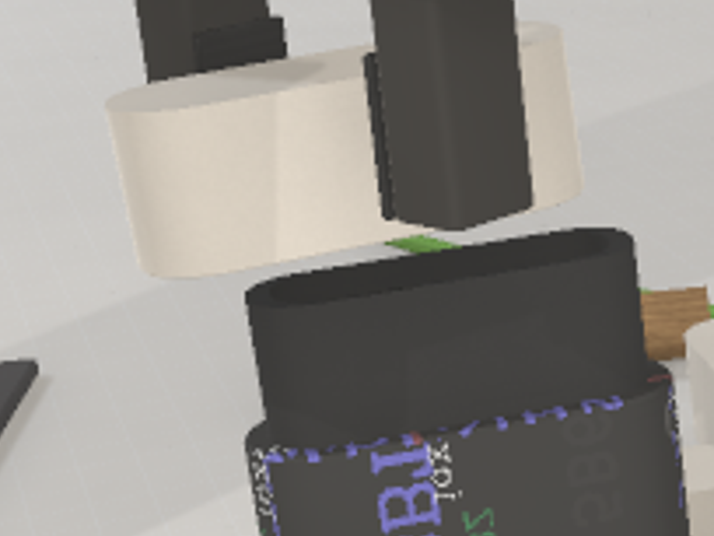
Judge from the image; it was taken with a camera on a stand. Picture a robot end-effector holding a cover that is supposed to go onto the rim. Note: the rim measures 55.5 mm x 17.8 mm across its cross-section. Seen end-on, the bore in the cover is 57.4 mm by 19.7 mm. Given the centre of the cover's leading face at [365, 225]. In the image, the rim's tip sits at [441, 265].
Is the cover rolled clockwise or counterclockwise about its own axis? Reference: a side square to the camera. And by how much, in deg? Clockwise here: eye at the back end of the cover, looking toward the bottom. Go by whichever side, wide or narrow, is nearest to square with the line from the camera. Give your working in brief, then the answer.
Across its bottom, its midline runs from [141, 270] to [578, 182]
Square to the camera, that would run from [138, 260] to [587, 190]
So it's rolled about 10° counterclockwise
Answer: Counterclockwise, 10 degrees

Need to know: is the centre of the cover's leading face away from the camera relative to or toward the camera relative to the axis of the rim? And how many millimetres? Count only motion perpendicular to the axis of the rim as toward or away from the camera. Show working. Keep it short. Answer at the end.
Bottom at [365, 225], rim at [441, 265]
Gap along the axis ≈ 10.6 mm
Pushed straight on, it lands at [377, 300]
Its miss has a component of 25.9 px toward the camera
Scale that way ≈ 1.92 px/mm
Offset = 25.9 / 1.92 = 13.5 mm
Answer: Toward, 13.5 mm

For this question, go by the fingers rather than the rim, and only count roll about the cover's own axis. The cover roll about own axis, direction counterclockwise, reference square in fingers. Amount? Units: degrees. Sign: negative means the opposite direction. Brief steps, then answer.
Across its bottom, its midline runs from [141, 270] to [578, 182]
Square in the fingers, that would run from [185, 288] to [525, 168]
So it's rolled about 28° clockwise
Answer: -28

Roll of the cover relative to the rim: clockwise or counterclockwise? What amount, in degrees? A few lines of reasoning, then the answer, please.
Across its bottom, its midline runs from [141, 270] to [578, 182]
Matched to the rim, that would run from [139, 266] to [582, 185]
So it's rolled about 4° counterclockwise
Answer: Counterclockwise, 4 degrees

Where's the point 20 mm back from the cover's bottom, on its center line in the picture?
[340, 78]

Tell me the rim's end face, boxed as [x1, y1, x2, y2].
[244, 227, 633, 307]

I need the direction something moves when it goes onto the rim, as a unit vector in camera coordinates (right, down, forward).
[0.09, 0.93, 0.36]
